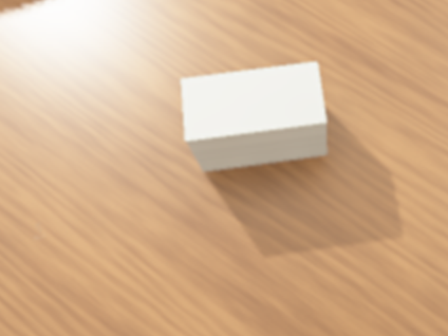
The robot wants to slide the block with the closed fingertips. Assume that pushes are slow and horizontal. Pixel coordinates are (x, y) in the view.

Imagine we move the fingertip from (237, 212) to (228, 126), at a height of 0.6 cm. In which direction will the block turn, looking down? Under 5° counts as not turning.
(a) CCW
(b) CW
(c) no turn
b
